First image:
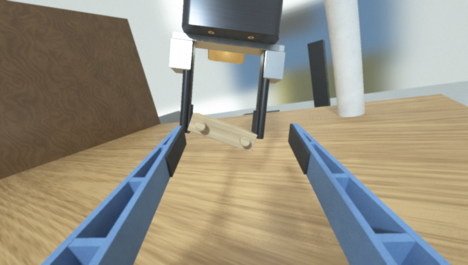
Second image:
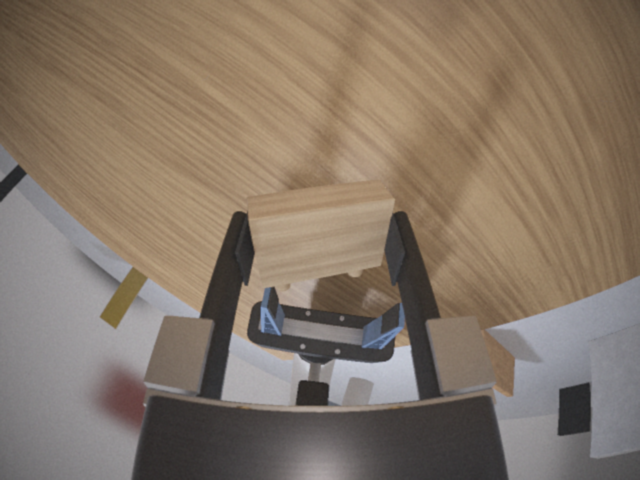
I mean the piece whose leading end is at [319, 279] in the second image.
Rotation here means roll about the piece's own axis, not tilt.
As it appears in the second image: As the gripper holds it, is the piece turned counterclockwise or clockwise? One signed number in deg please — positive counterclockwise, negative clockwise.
14
